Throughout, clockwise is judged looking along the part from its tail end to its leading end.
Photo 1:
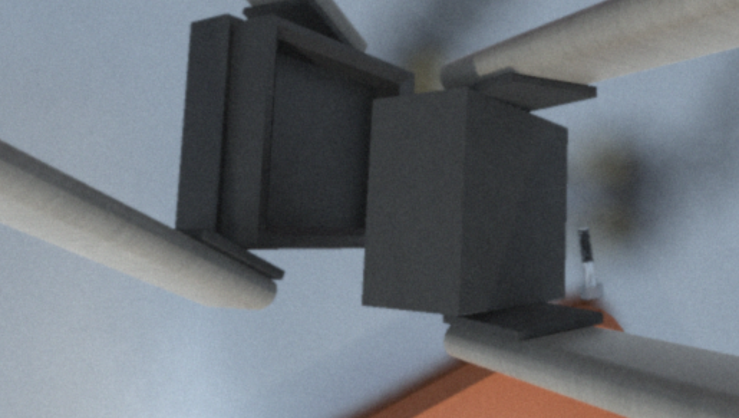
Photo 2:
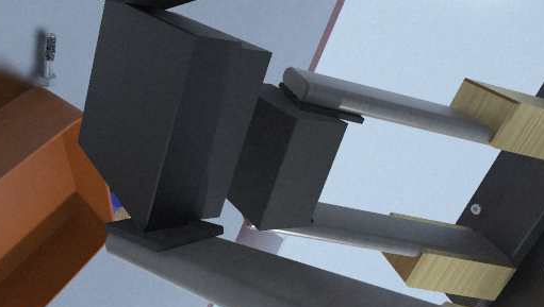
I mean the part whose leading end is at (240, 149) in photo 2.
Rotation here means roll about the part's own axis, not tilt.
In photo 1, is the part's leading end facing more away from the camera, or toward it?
away
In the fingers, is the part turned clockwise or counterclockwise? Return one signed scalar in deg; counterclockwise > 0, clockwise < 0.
-5
